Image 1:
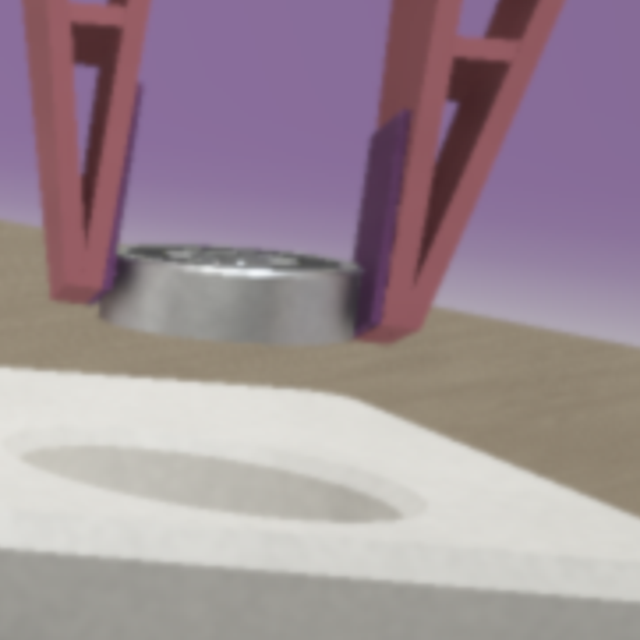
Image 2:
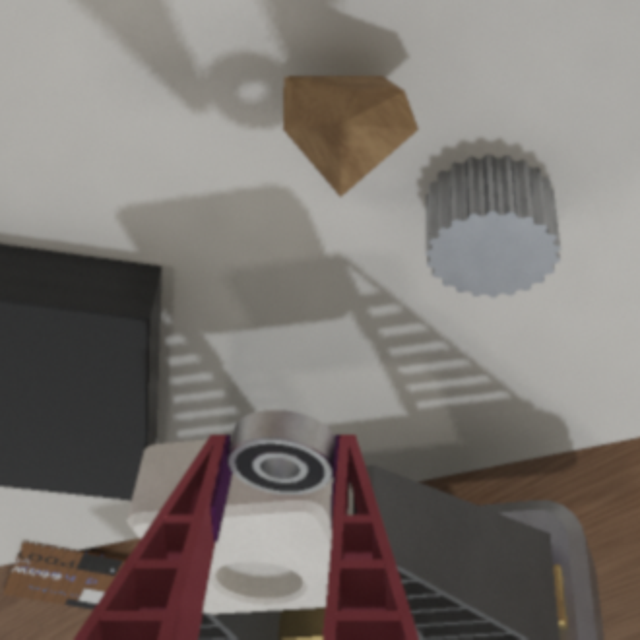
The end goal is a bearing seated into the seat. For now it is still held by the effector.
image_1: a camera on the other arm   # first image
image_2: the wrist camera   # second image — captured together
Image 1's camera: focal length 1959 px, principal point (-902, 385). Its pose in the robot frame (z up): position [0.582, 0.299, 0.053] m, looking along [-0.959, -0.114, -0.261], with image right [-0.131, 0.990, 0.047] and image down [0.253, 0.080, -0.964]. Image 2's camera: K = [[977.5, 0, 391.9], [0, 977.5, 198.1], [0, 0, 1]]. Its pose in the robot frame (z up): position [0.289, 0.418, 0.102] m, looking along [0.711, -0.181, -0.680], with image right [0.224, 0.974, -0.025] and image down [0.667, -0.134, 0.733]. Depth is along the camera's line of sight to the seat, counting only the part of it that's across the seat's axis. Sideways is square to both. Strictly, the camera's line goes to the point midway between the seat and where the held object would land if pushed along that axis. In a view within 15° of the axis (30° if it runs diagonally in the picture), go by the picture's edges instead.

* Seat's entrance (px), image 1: (205, 470)
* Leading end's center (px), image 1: (221, 325)
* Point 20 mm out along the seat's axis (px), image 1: (273, 87)
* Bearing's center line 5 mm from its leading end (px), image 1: (230, 261)
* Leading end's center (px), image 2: (285, 439)
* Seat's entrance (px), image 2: (258, 583)
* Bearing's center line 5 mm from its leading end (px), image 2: (280, 466)
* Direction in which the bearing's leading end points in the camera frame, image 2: [0.08, -0.69, 0.72]
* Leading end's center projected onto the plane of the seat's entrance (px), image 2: (285, 437)
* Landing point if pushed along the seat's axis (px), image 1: (220, 331)

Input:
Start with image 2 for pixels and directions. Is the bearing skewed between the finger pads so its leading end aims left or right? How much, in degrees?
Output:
Right, 4.5°

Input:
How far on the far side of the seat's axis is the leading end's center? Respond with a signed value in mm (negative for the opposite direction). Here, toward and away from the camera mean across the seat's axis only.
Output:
-56

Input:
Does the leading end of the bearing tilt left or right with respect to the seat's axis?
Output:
Right
